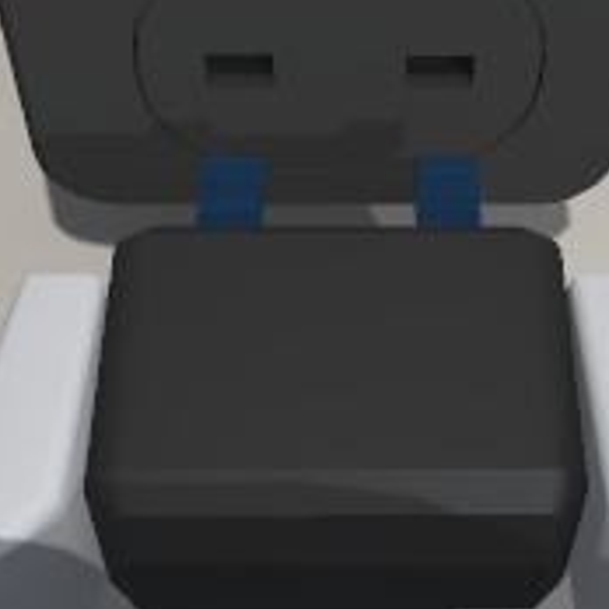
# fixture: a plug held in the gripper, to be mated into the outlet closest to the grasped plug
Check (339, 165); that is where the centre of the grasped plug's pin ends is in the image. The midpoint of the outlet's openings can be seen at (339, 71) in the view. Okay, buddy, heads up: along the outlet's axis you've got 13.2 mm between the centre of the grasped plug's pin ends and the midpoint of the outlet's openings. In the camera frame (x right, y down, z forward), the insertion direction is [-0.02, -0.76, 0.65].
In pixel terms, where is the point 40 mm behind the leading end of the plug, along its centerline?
(337, 525)

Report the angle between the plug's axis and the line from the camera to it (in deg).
51°

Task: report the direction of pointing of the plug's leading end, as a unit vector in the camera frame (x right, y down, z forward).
[-0.02, -0.76, 0.65]

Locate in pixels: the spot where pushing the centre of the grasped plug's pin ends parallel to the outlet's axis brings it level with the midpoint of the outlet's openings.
(340, 71)

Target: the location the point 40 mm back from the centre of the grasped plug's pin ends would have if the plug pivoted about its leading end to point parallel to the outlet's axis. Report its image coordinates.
(337, 525)

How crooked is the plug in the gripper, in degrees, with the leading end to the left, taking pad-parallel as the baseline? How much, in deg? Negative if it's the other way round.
0

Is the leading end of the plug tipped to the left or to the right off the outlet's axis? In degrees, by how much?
0°

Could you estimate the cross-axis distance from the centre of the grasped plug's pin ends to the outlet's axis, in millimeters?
0.0 mm
